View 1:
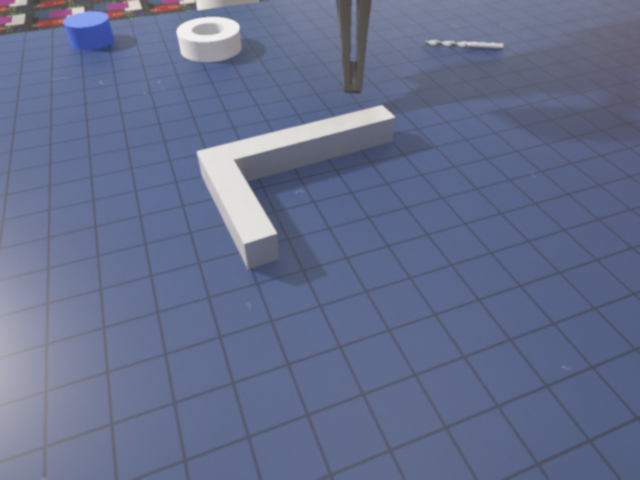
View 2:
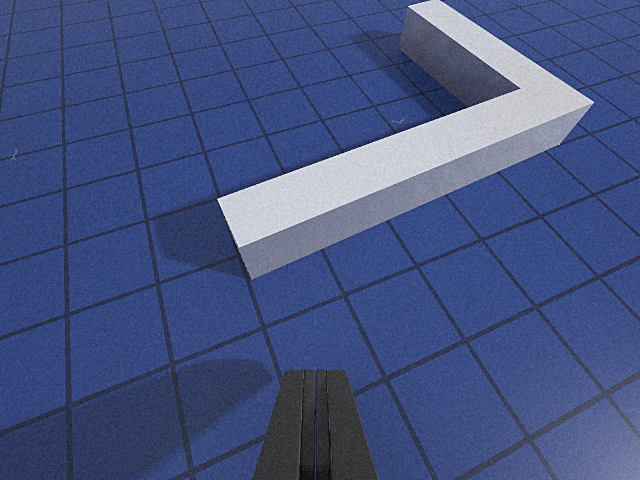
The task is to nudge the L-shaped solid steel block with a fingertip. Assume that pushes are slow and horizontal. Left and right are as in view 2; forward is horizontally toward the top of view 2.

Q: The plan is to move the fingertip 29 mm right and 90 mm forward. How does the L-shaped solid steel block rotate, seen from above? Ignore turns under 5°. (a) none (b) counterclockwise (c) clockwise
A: c

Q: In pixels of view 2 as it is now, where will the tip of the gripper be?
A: (394, 120)
